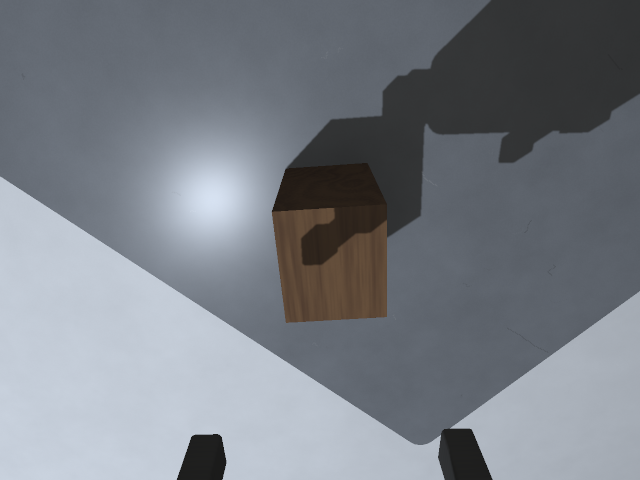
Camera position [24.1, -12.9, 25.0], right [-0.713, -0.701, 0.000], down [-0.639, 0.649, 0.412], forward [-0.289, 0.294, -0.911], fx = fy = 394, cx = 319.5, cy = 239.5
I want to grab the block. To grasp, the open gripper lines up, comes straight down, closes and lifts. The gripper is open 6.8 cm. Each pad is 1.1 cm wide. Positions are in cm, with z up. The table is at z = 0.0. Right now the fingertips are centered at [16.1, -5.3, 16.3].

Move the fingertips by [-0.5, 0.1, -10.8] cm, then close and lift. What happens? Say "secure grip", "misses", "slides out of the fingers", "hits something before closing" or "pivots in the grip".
secure grip
